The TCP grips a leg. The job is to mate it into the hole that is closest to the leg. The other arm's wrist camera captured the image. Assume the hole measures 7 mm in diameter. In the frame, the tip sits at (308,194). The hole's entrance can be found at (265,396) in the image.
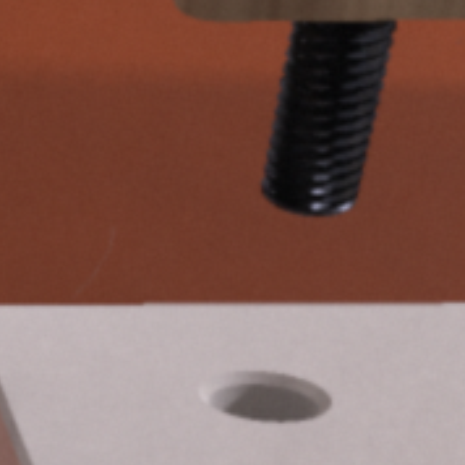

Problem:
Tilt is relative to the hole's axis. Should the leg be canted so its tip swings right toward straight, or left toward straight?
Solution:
Right

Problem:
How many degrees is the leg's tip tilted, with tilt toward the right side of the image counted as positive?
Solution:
-3°

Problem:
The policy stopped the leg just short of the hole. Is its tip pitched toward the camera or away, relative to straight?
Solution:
Its tip is pitched away from the camera.

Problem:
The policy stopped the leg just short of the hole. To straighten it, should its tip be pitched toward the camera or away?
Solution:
Its tip should be pitched toward the camera.

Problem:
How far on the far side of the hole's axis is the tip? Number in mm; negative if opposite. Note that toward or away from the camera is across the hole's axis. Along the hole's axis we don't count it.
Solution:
-1
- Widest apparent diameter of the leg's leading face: 97 px
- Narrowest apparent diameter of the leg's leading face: 46 px
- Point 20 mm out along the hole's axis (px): (311,89)
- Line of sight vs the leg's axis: 62 degrees
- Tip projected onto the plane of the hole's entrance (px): (276,400)
